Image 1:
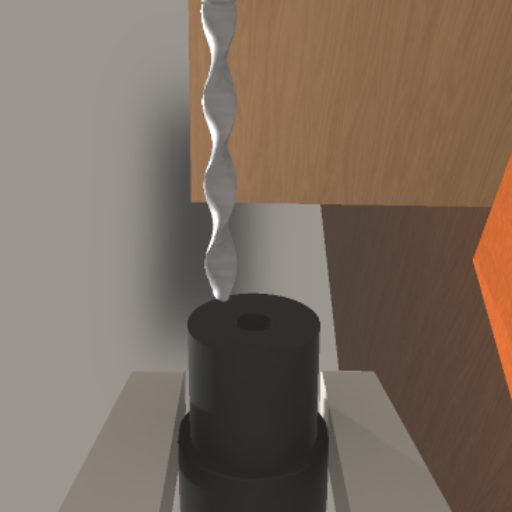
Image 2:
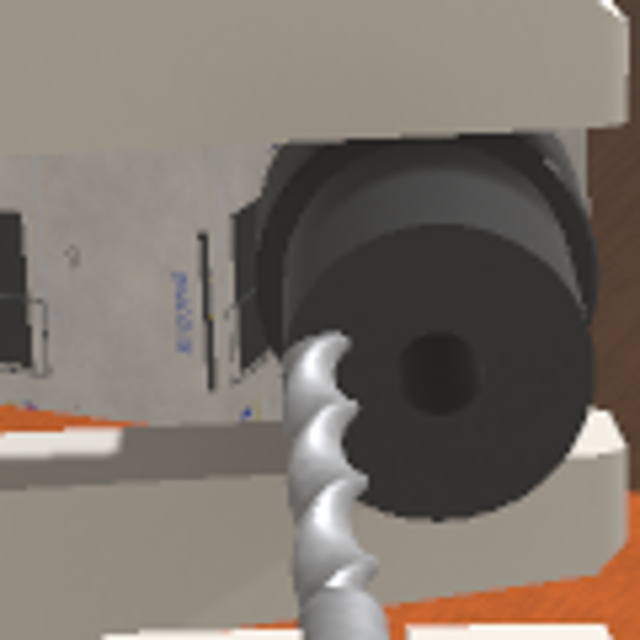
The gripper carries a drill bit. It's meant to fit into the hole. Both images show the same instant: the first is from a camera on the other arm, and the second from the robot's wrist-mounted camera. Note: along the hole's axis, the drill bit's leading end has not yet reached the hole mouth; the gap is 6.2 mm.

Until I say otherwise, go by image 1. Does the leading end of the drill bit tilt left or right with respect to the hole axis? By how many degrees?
0 degrees
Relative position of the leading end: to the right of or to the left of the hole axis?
left
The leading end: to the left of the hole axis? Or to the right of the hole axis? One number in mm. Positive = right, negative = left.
-3.5
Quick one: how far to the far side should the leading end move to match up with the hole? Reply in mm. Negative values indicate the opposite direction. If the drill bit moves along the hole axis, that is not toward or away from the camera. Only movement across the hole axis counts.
5.8
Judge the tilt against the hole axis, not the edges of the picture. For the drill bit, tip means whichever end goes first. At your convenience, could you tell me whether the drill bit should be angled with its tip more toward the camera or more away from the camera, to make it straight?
Away
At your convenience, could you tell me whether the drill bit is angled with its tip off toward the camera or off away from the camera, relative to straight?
Toward
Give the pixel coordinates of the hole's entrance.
[253, 322]
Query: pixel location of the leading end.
[221, 295]
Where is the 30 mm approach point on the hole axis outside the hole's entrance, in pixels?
[254, 53]
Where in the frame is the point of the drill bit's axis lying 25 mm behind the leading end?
[219, 49]
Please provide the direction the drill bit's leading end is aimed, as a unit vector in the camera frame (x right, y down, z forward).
[0.00, 0.95, 0.30]
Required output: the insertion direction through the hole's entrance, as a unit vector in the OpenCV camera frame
[0.00, 0.94, 0.33]
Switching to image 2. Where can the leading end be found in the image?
[315, 352]
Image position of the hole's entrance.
[438, 374]
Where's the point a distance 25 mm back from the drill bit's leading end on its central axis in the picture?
[336, 579]
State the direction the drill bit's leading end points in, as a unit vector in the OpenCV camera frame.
[-0.05, -0.23, 0.97]
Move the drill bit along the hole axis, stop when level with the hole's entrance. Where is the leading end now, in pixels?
[314, 308]
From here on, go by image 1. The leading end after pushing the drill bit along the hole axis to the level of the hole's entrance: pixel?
[221, 348]
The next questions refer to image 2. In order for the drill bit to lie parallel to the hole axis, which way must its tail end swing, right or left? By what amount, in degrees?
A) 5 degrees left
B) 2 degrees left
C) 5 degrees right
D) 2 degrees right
B
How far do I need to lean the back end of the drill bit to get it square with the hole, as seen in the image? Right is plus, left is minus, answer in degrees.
-2°
